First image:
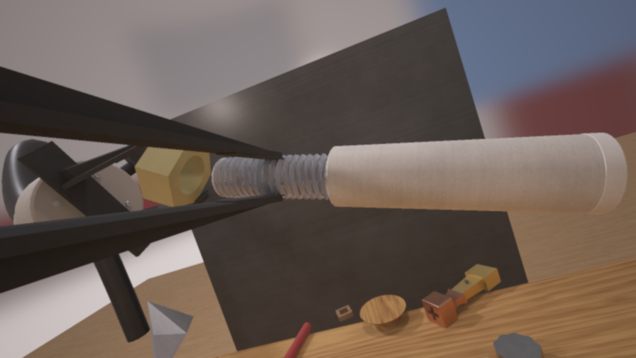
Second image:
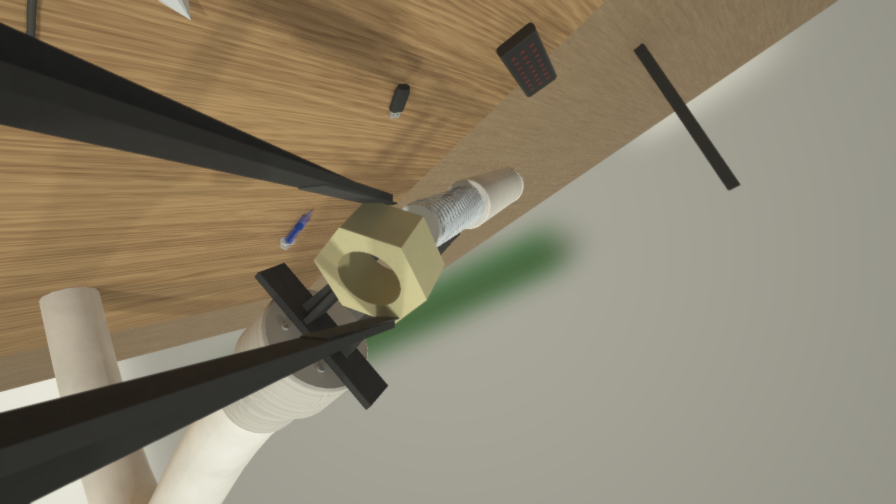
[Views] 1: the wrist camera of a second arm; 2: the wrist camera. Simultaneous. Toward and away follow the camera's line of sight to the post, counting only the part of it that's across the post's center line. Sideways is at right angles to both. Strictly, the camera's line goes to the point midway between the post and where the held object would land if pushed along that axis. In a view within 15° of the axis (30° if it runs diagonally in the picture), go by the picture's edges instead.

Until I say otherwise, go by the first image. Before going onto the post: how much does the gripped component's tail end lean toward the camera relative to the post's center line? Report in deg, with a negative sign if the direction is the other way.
12.8

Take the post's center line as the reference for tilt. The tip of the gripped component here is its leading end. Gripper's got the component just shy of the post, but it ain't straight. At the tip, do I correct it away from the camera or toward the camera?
Toward

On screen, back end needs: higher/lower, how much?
Lower, 15.6°

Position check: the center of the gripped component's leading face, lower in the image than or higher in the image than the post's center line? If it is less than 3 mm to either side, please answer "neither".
neither

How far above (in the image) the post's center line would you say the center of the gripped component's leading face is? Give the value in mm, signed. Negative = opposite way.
1.9

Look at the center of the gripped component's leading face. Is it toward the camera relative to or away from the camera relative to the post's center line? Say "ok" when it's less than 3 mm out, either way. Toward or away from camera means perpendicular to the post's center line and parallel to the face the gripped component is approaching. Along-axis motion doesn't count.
ok
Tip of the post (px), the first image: (224, 177)
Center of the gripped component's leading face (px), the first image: (192, 174)
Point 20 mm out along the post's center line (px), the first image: (198, 177)
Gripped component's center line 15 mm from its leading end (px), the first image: (170, 168)
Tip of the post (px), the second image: (416, 228)
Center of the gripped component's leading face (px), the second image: (392, 246)
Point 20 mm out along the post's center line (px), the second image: (395, 239)
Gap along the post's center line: 22.7 mm
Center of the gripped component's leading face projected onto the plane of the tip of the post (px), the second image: (417, 234)
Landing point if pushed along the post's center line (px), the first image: (222, 174)

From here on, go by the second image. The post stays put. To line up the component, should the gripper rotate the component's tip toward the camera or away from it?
Rotate the tip 8.1° away from the camera.
